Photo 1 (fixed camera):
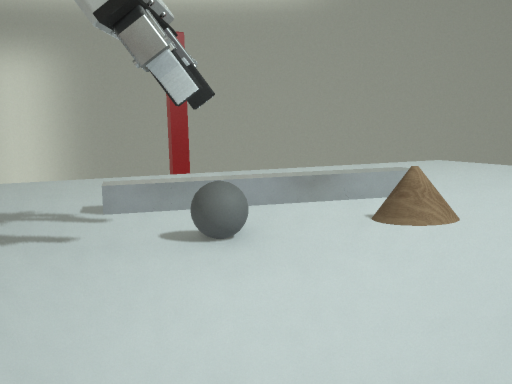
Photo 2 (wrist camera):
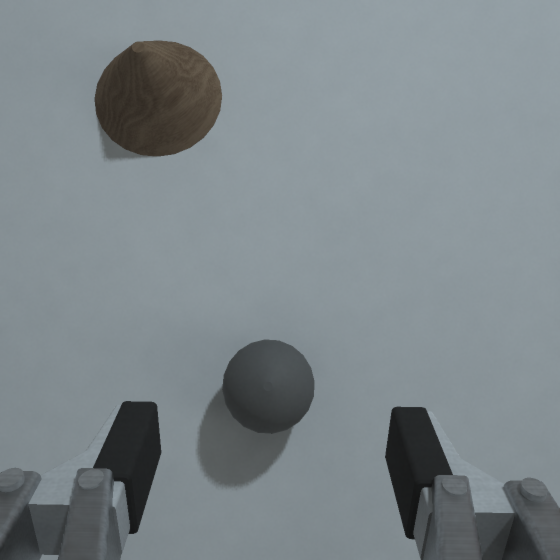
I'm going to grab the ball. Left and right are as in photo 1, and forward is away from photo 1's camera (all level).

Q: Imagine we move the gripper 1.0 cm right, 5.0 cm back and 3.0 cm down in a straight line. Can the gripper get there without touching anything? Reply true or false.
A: true
